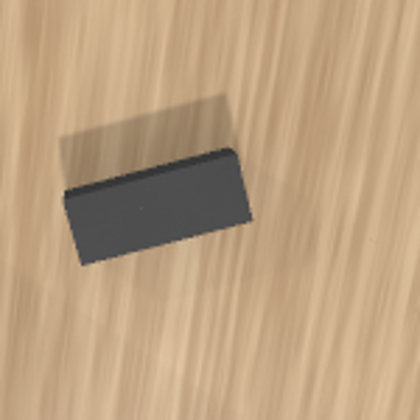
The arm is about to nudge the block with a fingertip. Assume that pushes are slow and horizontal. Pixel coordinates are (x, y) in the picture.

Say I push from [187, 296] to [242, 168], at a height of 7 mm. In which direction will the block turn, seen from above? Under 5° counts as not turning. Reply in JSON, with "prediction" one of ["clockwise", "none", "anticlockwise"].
{"prediction": "anticlockwise"}
